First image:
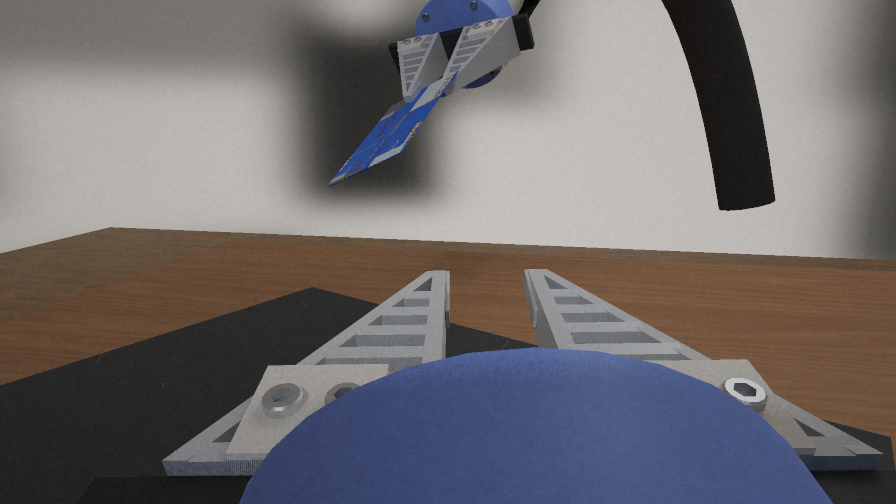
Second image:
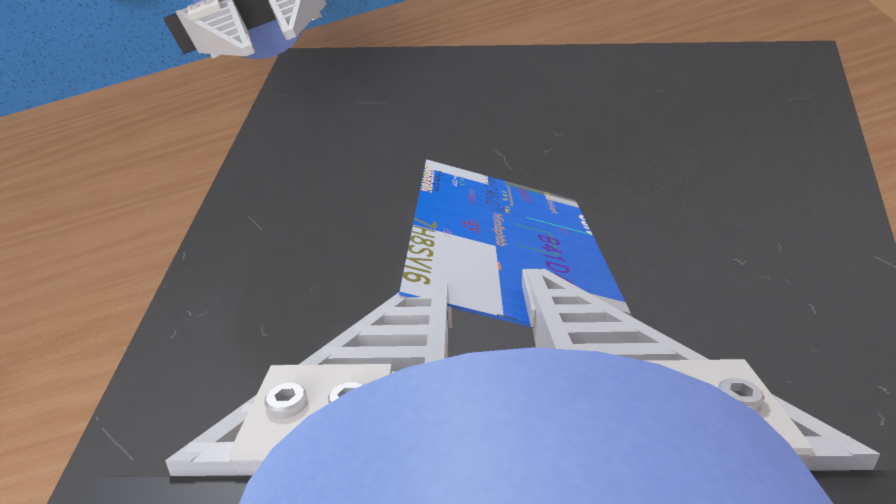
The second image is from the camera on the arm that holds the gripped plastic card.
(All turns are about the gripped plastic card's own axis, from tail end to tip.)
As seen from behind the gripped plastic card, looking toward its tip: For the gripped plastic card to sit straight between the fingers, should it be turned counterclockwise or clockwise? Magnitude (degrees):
16.7° counterclockwise
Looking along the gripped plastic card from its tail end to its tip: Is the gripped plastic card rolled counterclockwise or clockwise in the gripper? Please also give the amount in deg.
16.7° clockwise
